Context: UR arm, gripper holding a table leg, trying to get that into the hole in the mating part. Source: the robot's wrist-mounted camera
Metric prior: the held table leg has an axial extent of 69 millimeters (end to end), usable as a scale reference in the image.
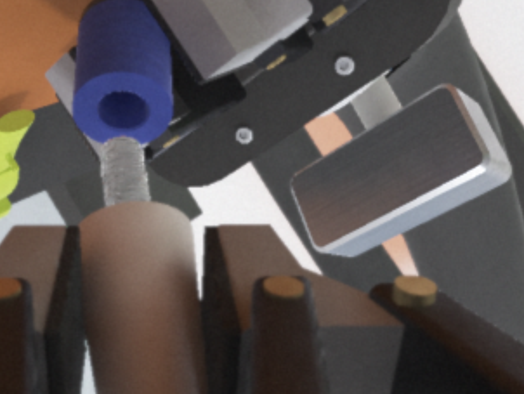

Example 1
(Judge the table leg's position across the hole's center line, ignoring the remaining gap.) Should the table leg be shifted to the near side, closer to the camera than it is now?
Yes
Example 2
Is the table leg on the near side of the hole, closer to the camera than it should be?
No
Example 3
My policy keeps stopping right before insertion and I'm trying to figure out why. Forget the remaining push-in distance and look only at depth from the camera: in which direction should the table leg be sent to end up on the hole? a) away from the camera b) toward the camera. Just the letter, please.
b
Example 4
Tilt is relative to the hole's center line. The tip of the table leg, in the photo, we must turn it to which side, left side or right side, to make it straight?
right
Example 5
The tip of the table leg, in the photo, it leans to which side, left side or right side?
left
